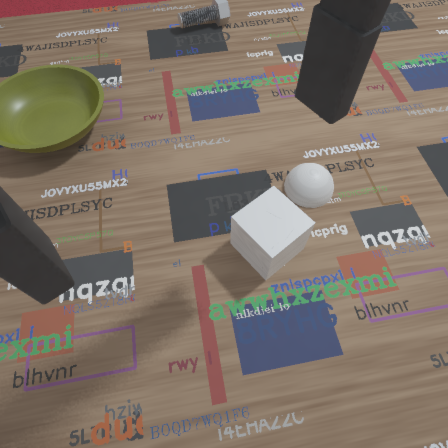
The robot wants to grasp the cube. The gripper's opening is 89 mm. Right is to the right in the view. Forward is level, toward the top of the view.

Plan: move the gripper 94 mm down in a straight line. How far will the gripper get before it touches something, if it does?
About 67 mm
